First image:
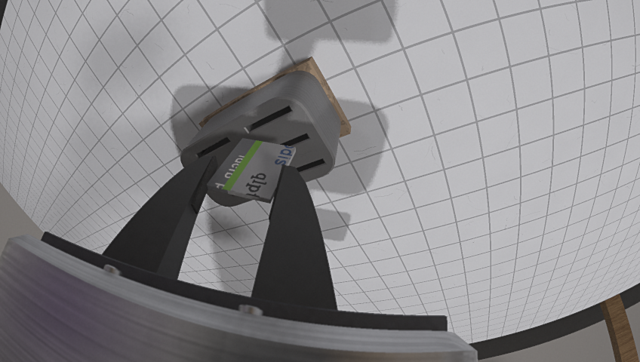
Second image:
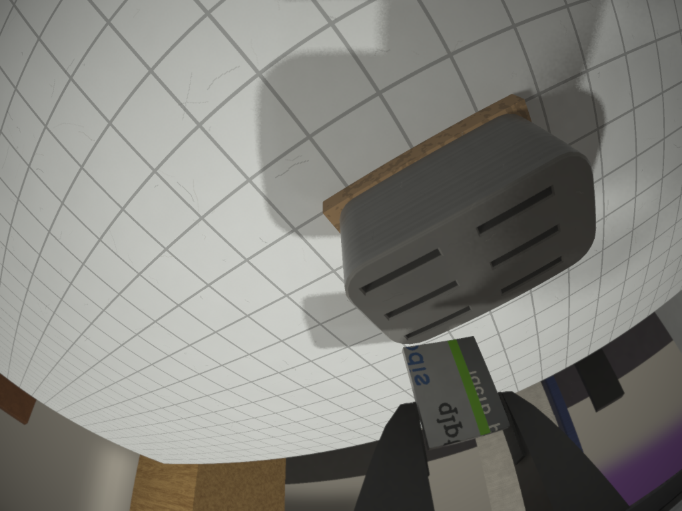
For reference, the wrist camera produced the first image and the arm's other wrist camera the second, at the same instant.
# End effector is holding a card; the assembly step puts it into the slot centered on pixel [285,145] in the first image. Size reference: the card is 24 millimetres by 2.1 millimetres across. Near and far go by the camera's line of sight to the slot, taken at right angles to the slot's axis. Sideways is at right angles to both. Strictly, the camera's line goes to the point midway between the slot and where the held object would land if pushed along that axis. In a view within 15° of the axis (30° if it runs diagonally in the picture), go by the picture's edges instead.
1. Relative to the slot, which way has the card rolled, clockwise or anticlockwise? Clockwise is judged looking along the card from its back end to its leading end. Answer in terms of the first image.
Clockwise
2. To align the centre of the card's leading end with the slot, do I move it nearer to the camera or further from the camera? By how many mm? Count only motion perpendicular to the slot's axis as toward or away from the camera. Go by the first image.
Further, 5.4 mm
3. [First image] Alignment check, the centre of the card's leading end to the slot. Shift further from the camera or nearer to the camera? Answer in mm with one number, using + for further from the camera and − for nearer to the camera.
+5.4
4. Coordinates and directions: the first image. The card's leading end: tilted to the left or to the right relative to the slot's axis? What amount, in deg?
Right, 4°
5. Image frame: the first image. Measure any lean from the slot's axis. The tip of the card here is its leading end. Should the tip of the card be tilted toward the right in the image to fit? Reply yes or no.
no
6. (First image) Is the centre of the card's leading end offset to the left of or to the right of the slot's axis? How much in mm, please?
Left, 6.9 mm
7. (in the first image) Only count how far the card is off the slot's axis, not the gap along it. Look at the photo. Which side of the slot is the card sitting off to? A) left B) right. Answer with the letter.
A
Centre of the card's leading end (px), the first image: [268, 144]
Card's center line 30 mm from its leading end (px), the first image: [239, 190]
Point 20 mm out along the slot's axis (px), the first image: [273, 172]
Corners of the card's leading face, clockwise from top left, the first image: [242, 137], [296, 147], [295, 151], [243, 141]
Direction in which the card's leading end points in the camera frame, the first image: [0.21, -0.63, 0.75]
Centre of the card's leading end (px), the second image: [439, 343]
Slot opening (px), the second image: [421, 301]
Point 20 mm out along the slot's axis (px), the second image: [437, 354]
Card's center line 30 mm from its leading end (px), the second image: [469, 432]
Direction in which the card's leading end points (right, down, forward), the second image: [-0.11, -0.64, 0.76]
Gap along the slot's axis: 11.4 mm
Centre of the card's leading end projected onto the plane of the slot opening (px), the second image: [430, 315]
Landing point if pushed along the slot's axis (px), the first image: [275, 130]
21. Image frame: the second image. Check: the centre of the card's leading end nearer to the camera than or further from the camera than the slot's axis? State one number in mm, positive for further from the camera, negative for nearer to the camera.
+8.6
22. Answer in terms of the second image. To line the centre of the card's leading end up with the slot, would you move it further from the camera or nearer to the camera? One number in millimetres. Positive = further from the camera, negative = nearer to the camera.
-8.6
